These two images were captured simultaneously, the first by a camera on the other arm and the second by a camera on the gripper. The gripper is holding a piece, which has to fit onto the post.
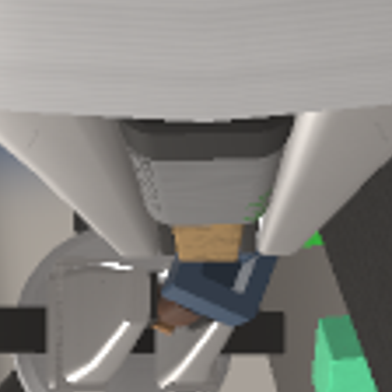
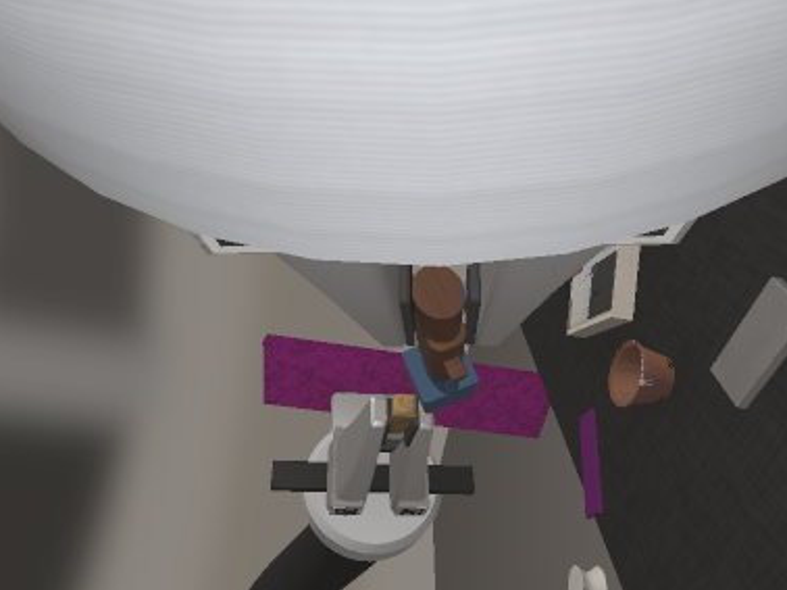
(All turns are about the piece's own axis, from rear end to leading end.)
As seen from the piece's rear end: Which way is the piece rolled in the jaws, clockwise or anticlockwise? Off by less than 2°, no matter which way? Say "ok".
Anticlockwise

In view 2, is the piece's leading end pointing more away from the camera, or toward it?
Away

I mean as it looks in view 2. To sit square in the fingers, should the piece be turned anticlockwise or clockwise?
Clockwise

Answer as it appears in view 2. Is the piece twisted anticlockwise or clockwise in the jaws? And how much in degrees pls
23° anticlockwise

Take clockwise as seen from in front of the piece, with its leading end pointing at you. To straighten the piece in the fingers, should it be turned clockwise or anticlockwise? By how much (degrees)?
23° anticlockwise
